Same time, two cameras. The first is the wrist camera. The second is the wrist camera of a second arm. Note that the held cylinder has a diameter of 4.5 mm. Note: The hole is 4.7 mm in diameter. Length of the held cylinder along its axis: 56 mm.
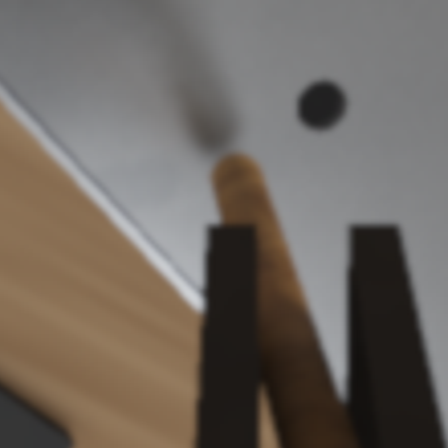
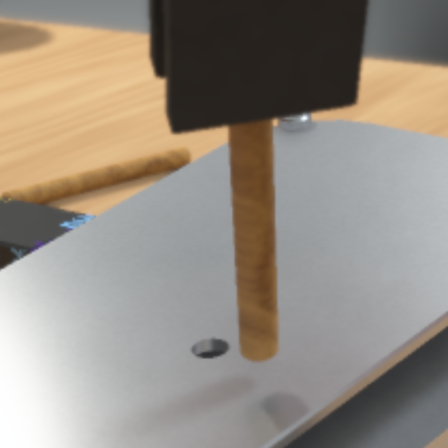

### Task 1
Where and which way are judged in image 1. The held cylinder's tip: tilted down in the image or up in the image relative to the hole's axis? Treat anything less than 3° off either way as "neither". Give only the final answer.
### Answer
neither

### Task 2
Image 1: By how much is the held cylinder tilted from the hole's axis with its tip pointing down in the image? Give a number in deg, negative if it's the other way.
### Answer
1

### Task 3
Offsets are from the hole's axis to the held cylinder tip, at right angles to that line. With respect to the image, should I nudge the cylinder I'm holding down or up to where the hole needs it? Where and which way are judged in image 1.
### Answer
up

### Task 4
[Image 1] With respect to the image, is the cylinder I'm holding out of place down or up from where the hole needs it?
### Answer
down

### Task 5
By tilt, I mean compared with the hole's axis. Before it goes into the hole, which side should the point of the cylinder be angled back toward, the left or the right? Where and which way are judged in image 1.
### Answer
It should be angled back toward the left.

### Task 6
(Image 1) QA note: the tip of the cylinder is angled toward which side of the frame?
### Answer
Right
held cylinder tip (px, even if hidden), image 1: (235, 175)
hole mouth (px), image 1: (322, 105)
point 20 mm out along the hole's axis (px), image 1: (404, 183)
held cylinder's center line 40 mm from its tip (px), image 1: (299, 386)
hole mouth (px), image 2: (210, 348)
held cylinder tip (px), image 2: (259, 352)
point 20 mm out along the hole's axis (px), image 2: (198, 195)
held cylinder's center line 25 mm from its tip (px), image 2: (251, 165)
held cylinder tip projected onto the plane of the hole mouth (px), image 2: (260, 378)
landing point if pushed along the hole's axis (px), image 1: (225, 162)
